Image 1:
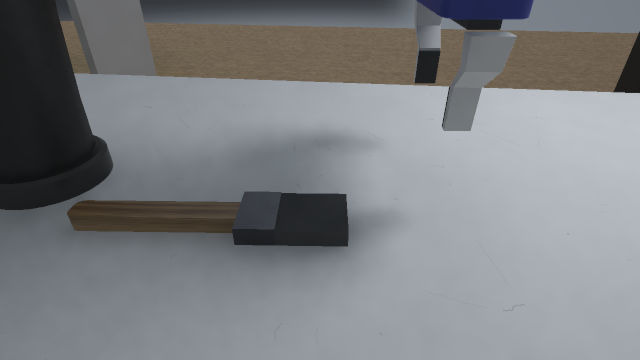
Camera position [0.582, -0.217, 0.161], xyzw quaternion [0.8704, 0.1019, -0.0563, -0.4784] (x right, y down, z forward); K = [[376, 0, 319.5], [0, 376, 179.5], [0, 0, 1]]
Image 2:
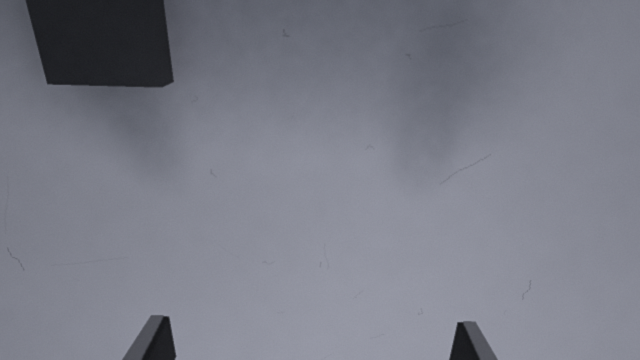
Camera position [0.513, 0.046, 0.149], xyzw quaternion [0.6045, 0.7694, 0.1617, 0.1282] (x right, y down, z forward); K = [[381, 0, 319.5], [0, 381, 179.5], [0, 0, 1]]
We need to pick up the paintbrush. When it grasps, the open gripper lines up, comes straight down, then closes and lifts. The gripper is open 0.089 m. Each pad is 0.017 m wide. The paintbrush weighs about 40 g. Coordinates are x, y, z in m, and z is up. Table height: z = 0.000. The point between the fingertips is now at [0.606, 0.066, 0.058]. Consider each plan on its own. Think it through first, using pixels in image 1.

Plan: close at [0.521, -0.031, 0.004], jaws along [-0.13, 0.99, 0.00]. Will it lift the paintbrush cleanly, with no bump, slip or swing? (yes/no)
Open fingertips: [282, 270] and [304, 184]
Their height above the table: 0.004 m
Way in: clear.
The fingers overlap it by 0.008 m from their tips.
Width at the pads: 0.041 m
Once gripped, the pads press on it about 5° from head-on.
Weight: about 40 g
Center of mass: [234, 217], 0.041 m horizontally from the middle of where it's gripped
The pads can hold that.
Answer: yes

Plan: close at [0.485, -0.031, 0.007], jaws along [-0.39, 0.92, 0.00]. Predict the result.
Open fingertips: [244, 176] and [243, 257]
Their height above the table: 0.007 m
Way in: clear.
The fingers overlap it by 0.006 m from their tips.
Width at the pads: 0.041 m
Once gripped, the pads press on it head-on.
Weight: about 40 g
Center of mass: [234, 217], 0.007 m horizontally from the middle of where it's gripped
The pads can hold that.
Answer: It's held firmly, and lifts cleanly.

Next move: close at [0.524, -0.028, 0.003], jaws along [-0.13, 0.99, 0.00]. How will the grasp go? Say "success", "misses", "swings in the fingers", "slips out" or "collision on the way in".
Open fingertips: [289, 270] and [309, 185]
Their height above the table: 0.003 m
Way in: clear.
The fingers overlap it by 0.009 m from their tips.
Width at the pads: 0.041 m
Once gripped, the pads press on it about 5° from head-on.
Weight: about 40 g
Center of mass: [234, 217], 0.044 m horizontally from the middle of where it's gripped
The pads can hold that.
Answer: success

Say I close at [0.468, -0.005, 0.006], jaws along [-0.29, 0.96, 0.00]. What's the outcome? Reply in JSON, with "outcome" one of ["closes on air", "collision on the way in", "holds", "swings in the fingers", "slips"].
Open fingertips: [243, 158] and [228, 225]
Their height above the table: 0.006 m
Way in: a finger hits the paintbrush at [239, 218].
Answer: {"outcome": "collision on the way in"}

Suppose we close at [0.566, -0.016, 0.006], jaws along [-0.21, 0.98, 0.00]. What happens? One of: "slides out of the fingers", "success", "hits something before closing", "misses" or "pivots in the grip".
Open fingertips: [372, 263] and [361, 179]
Their height above the table: 0.006 m
Way in: clear.
Between the pads: nothing. They close 0.004 m to the side of it.
Answer: misses

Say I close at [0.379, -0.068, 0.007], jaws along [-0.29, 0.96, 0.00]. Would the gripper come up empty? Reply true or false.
Open fingertips: [98, 184] and [29, 271]
Their height above the table: 0.007 m
Way in: clear.
The fingers overlap it by 0.005 m from their tips.
Width at the pads: 0.017 m
Once gripped, the pads press on it head-on.
Weight: about 40 g
Center of mass: [234, 217], 0.104 m horizontally from the middle of where it's gripped
The pads can hold that.
Answer: false
